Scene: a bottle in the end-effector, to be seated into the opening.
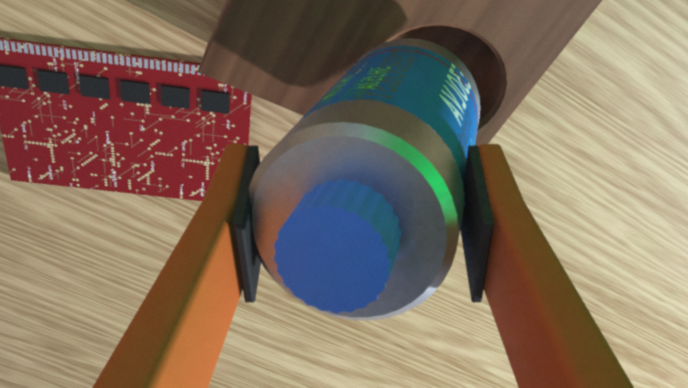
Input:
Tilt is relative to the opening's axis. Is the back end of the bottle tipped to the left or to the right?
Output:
left
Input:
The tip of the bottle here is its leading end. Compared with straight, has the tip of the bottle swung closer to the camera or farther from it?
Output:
farther
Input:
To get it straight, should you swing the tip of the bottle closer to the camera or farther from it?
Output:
closer
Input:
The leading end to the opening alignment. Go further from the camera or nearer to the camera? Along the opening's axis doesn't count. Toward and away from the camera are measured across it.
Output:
Further
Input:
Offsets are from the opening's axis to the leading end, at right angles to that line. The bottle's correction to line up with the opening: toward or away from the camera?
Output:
Away
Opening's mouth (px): (433, 88)
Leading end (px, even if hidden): (411, 105)
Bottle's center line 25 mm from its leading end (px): (398, 130)
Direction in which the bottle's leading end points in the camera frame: [0.21, -0.31, 0.93]
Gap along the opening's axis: 0.0103 m
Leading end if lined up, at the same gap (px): (436, 106)
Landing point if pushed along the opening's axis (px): (409, 86)
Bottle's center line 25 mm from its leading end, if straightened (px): (415, 155)
